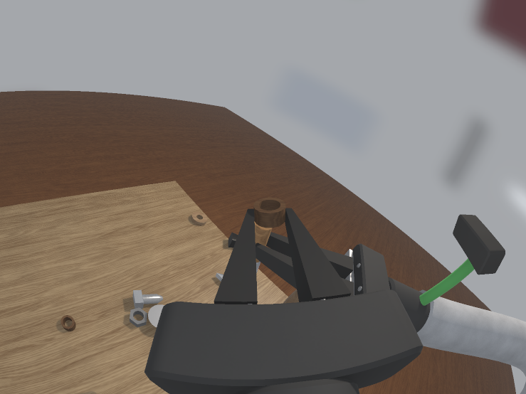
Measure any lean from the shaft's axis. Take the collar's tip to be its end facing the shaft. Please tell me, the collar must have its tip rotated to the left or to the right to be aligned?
To the left.

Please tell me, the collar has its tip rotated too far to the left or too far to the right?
Too far to the right.

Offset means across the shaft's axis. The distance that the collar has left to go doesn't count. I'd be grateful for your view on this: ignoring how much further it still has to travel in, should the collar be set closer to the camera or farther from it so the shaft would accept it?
farther

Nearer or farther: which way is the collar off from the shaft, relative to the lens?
Nearer

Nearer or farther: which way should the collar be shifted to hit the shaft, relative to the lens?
Farther

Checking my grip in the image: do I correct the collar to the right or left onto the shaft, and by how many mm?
Left, 4.2 mm

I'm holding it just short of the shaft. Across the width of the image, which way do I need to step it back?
To the left.
